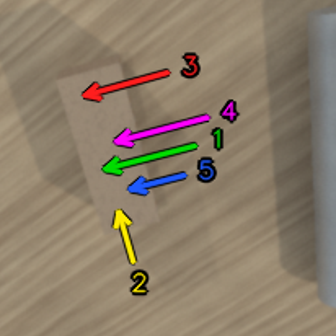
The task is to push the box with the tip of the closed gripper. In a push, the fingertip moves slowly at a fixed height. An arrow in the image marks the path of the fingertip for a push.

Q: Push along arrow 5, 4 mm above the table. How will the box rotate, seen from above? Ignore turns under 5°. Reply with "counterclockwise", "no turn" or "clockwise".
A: clockwise
